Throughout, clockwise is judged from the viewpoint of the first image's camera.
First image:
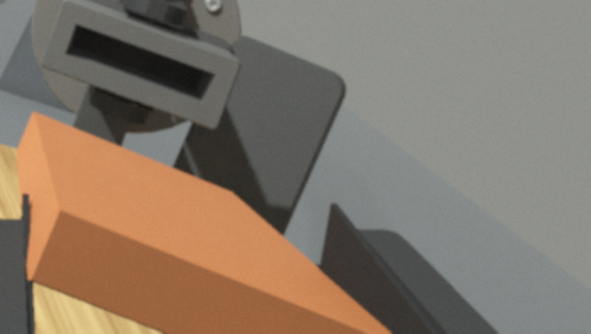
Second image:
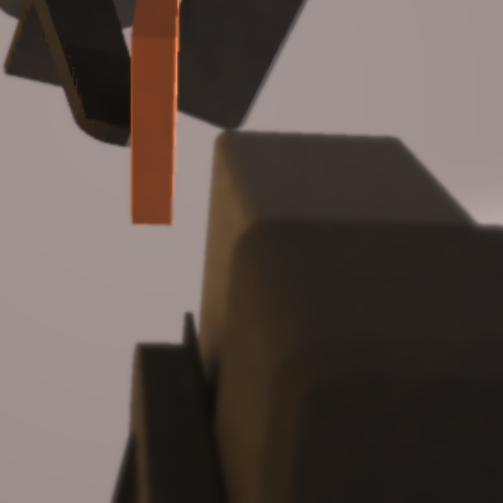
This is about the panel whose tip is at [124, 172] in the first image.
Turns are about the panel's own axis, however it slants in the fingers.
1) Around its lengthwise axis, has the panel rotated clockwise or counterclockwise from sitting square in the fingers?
Clockwise

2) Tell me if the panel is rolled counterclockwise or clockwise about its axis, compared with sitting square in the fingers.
Clockwise
